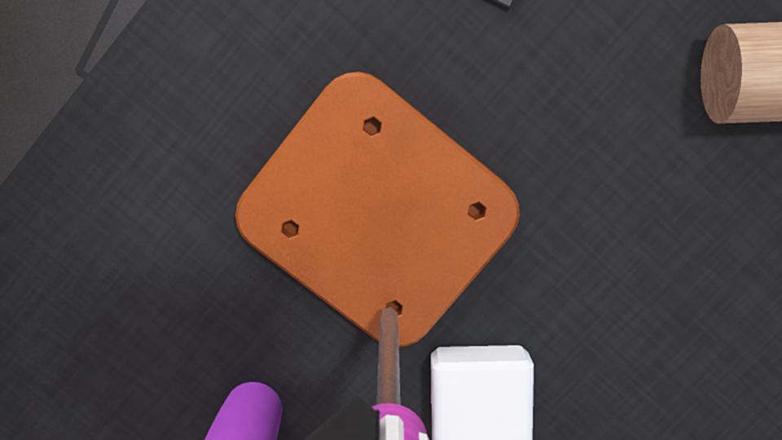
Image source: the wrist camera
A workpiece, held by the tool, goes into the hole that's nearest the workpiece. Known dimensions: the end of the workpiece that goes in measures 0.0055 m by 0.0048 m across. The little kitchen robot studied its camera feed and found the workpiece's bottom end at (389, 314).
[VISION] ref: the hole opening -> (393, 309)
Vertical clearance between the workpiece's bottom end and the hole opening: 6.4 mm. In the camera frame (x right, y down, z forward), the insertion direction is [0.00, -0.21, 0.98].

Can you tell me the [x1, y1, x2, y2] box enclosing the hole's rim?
[385, 301, 402, 317]
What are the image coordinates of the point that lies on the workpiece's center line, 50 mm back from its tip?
(388, 382)
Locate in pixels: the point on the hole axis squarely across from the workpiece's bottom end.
(394, 316)
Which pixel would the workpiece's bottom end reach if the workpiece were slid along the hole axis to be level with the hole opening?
(389, 308)
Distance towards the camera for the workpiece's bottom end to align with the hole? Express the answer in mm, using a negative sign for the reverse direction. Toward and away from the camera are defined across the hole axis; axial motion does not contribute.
-0.5
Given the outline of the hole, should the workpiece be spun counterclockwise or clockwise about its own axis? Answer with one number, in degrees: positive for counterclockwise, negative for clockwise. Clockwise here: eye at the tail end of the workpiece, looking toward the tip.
+4
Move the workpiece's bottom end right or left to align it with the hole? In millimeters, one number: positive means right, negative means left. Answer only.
+1.5
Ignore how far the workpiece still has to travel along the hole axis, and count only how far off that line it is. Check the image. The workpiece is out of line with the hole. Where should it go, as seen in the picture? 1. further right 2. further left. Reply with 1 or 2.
1
